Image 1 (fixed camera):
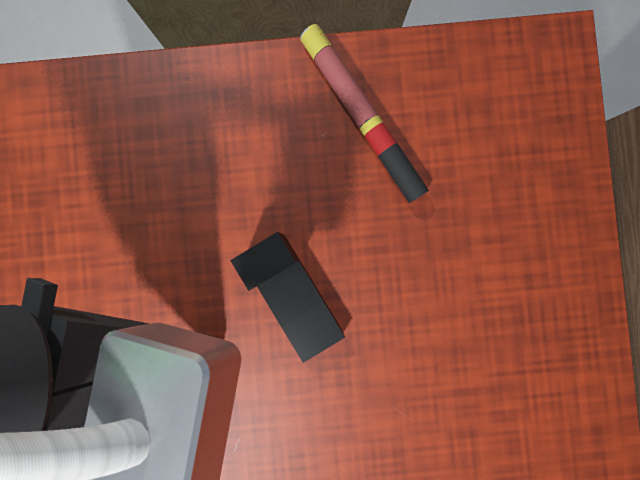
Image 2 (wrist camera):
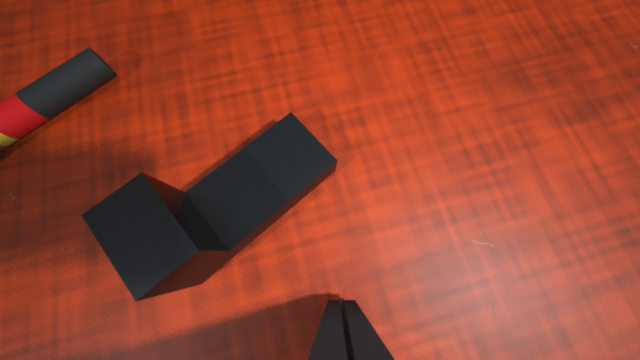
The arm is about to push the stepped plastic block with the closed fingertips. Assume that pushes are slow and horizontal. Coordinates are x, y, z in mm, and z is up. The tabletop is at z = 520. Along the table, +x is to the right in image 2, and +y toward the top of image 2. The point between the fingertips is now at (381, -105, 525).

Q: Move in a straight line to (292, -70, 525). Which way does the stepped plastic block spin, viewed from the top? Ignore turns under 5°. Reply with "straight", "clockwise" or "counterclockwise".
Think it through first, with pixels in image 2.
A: The push goes from (340, 308) to (146, 225).
In image 2, it goes mostly left.
The center of mass is at (224, 206). Projected to the push's height, it's at (232, 210).
The push's line passes below the center of mass.
Pushing left, below the center of mass, turns it clockwise.
Answer: clockwise

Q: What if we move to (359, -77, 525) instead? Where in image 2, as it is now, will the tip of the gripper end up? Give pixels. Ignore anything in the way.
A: (291, 241)

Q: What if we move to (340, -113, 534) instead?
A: (236, 335)
